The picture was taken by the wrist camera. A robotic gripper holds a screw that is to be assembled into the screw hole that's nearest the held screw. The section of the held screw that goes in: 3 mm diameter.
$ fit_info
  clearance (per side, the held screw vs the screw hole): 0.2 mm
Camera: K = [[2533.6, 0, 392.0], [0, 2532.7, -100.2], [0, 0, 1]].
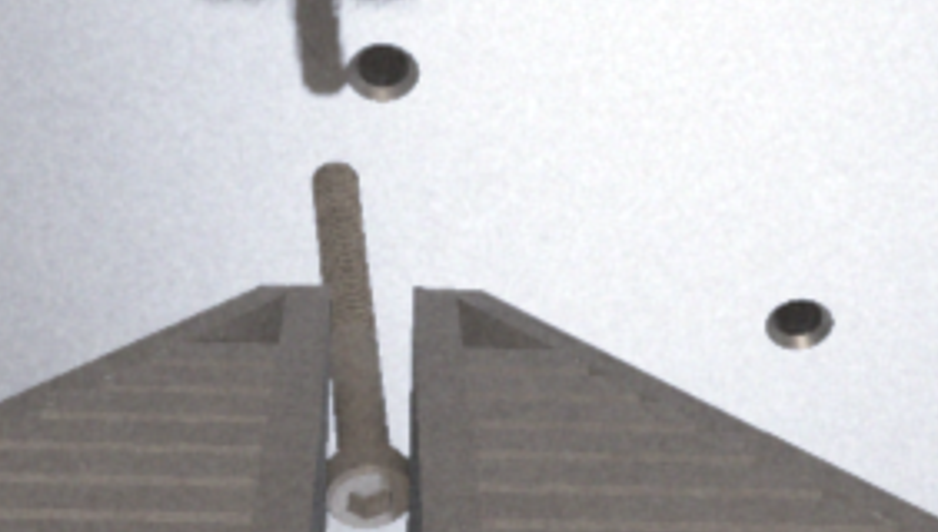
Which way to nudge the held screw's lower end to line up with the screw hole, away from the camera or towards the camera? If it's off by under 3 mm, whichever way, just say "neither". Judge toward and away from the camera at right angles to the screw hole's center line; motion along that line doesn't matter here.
towards
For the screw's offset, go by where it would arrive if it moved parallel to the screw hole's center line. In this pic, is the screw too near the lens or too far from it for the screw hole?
Too far
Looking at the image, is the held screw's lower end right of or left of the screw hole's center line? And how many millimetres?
left, 3 mm
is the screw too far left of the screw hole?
yes
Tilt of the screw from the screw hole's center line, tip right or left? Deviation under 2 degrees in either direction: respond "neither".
left
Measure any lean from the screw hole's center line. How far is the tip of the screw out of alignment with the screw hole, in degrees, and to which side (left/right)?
5 degrees, left
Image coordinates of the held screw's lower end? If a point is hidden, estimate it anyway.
(334, 178)
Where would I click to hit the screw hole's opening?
(382, 72)
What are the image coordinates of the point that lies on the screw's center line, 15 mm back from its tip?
(352, 345)
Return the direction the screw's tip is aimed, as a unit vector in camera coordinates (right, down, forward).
[-0.09, -0.54, 0.84]
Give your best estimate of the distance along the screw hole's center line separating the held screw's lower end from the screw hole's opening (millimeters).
6 mm
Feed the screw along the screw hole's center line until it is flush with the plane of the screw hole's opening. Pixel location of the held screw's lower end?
(337, 123)
